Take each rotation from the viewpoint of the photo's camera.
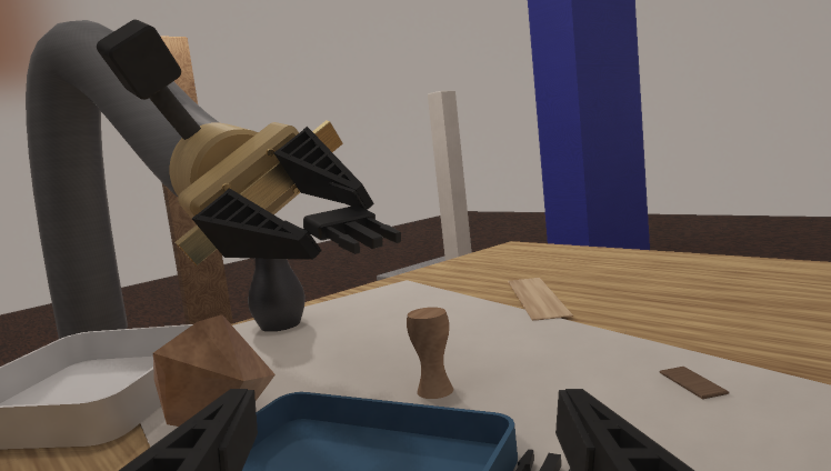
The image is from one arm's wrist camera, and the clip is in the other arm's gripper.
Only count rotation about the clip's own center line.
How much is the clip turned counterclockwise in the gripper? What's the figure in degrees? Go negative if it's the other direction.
-30
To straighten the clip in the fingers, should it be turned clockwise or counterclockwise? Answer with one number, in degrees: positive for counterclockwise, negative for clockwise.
+30
